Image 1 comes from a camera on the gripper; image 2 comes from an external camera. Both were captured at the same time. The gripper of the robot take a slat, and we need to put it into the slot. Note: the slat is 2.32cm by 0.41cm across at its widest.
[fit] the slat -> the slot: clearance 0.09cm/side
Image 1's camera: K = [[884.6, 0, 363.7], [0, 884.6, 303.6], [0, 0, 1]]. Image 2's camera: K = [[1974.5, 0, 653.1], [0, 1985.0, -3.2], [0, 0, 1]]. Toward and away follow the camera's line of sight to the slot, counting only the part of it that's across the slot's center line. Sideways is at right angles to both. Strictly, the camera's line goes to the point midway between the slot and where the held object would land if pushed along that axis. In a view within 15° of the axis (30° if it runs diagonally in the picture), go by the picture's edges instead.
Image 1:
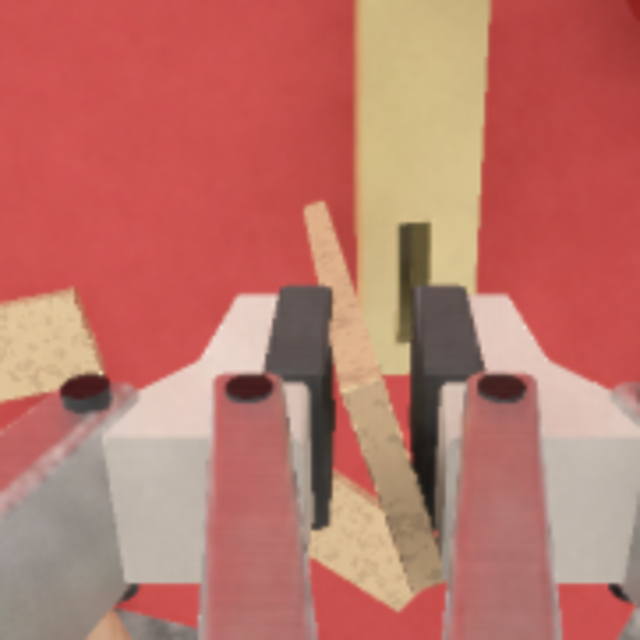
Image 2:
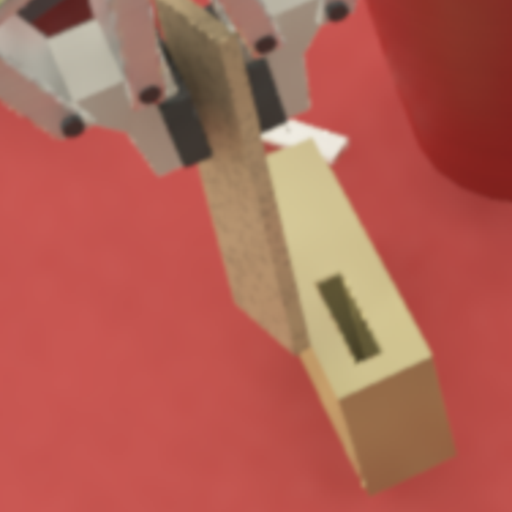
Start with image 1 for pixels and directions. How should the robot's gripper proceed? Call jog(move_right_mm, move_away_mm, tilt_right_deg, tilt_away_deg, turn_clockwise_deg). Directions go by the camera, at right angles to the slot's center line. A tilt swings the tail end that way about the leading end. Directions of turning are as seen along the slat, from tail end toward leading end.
jog(14.4, 7.7, -4, 5, 17)
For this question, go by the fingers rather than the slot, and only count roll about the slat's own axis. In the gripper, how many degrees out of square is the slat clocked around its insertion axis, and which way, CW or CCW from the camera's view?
17° CCW
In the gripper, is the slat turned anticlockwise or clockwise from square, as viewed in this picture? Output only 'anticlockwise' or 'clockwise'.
anticlockwise
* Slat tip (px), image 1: [333, 261]
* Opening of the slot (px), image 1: [412, 286]
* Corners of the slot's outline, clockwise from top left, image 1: [398, 224], [429, 224], [426, 344], [396, 345]
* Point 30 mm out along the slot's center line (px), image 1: [429, 355]
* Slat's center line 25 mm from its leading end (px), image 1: [344, 300]
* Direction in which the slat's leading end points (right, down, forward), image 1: [-0.10, -0.30, 0.95]
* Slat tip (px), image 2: [272, 324]
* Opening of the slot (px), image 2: [347, 317]
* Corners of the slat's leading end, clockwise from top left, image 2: [234, 303], [249, 293], [311, 346], [296, 357]
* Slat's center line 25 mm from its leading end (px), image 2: [251, 242]
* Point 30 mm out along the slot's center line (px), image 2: [322, 230]
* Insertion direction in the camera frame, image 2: [0.07, 0.71, 0.70]
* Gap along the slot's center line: 1 mm
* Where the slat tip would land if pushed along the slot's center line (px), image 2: [273, 327]
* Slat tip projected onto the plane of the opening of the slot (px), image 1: [333, 259]
